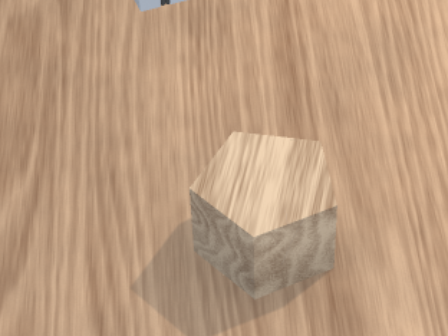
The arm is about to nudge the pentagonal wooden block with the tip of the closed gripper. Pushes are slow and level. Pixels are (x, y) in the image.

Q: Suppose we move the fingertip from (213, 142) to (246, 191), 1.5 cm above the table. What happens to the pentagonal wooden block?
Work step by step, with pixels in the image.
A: In the image, it goes mostly down.
The center of mass is at (267, 211). Projected to the push's height, it's at (267, 221).
The push's line passes through the center of mass.
Pushing down, through the center of mass, slides it with almost no turn.
Answer: It slides along with almost no turn.
